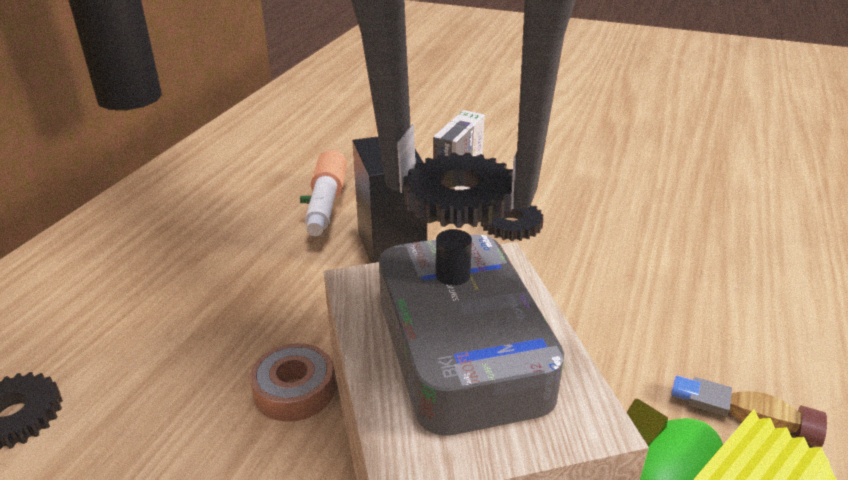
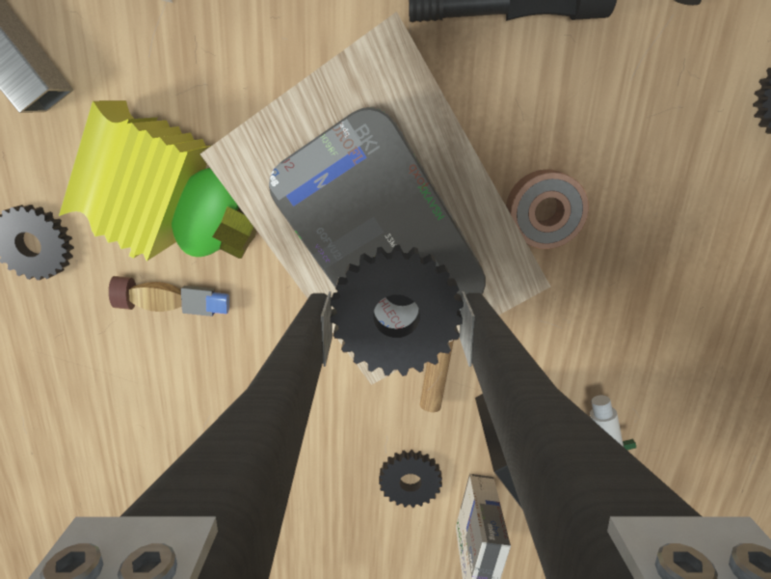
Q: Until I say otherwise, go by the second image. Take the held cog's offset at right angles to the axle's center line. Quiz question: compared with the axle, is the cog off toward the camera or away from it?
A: Toward it
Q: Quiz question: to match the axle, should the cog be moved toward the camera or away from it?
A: Away from it
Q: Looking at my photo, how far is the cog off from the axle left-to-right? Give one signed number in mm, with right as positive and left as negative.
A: -2.0 mm
